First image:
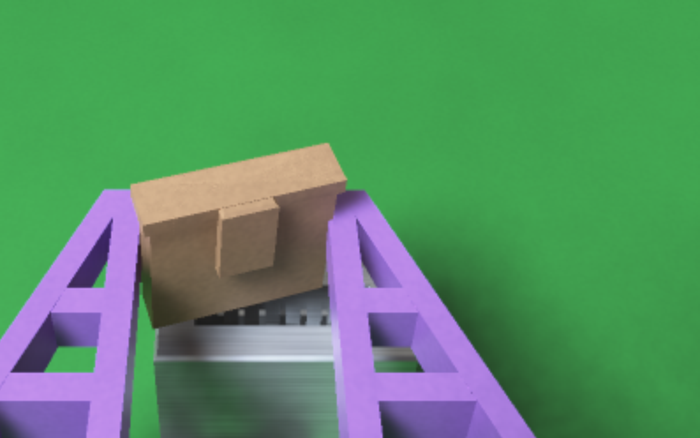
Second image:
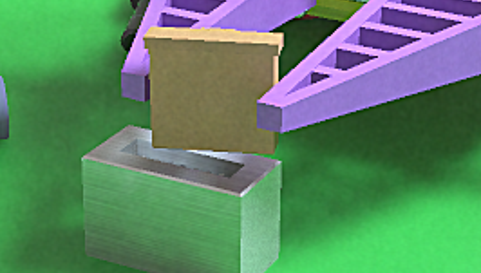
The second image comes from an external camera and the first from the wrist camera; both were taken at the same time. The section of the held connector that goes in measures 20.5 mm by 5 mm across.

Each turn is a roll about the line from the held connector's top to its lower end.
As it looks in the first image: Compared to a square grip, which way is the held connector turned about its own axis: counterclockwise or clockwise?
counterclockwise

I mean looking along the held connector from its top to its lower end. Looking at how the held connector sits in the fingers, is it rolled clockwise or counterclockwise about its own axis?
counterclockwise
